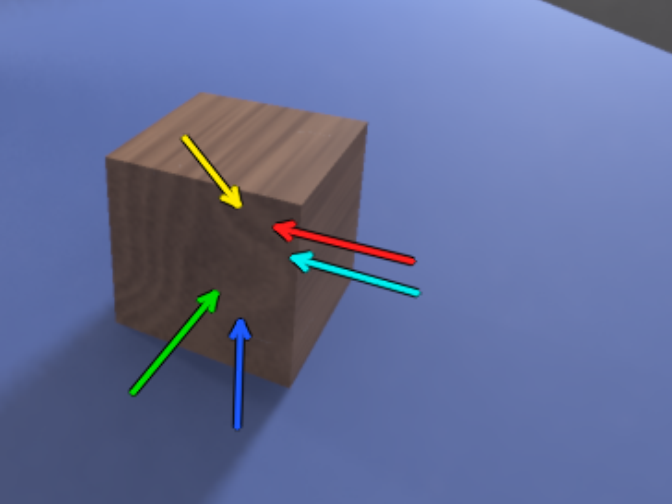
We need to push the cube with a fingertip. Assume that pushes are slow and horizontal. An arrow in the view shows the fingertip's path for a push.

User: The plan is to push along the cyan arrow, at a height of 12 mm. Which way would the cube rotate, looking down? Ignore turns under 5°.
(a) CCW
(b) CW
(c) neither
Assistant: a
